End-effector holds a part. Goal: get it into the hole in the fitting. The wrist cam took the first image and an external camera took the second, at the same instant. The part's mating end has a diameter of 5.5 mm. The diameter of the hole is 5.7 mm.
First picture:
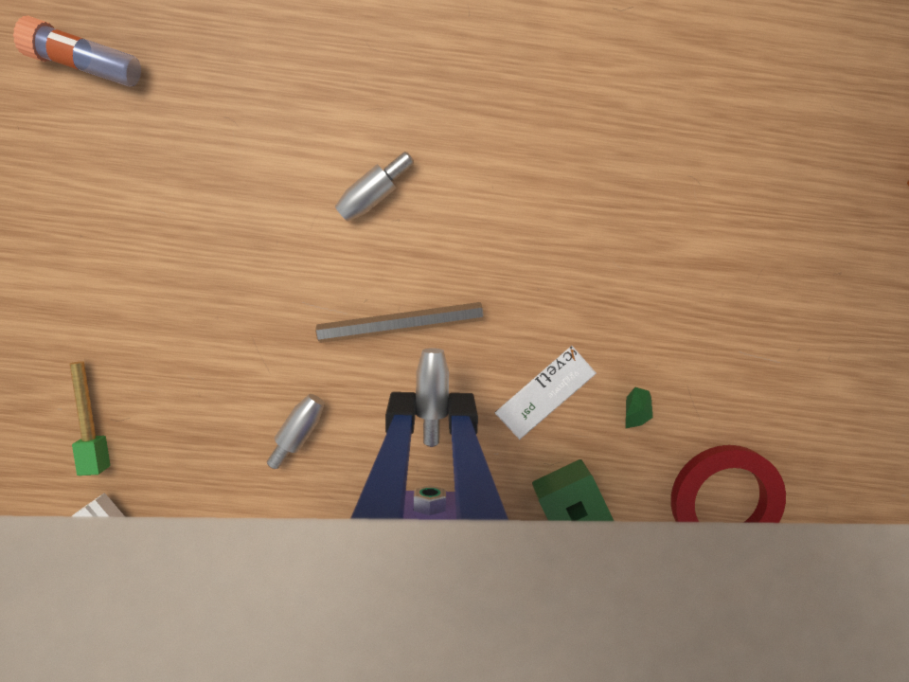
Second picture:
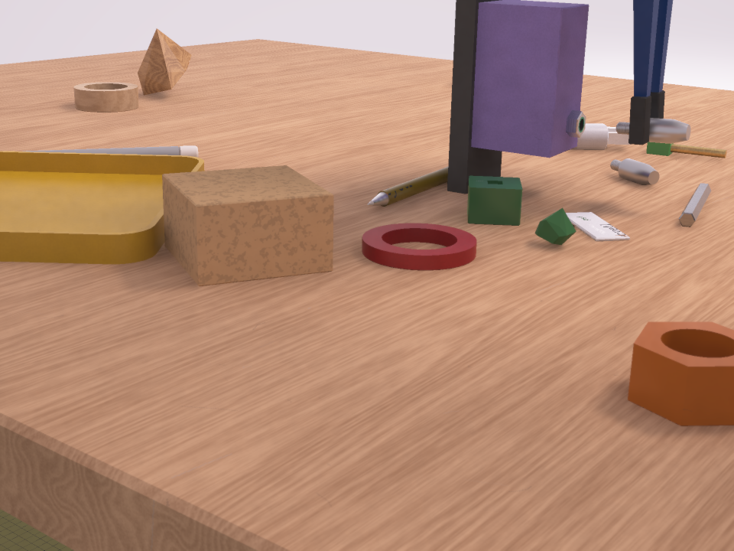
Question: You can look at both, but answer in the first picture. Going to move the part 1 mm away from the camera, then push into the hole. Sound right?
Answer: Not yet. Swing the part's tail end 3° away from the camera, pivoting on its tip. Then make that move, and slide it straight in.
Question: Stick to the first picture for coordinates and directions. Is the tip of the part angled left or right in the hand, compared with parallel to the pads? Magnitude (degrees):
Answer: 0°
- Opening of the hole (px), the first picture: (430, 492)
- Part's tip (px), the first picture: (431, 444)
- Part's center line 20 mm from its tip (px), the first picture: (432, 388)
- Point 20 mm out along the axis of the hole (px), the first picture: (431, 436)
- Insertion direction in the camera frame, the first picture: [-0.03, 0.98, 0.17]
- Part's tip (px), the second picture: (617, 127)
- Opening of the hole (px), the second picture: (581, 124)
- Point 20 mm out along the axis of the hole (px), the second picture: (622, 129)
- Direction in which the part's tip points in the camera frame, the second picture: [-0.85, -0.14, 0.52]
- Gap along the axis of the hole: 17 mm
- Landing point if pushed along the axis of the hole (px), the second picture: (581, 123)
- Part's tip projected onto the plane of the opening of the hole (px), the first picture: (430, 493)
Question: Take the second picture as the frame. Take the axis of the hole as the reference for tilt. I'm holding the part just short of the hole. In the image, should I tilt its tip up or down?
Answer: Up
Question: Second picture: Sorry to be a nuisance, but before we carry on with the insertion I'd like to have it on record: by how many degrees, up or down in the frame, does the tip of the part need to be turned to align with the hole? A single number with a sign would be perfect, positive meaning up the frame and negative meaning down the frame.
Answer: +3°
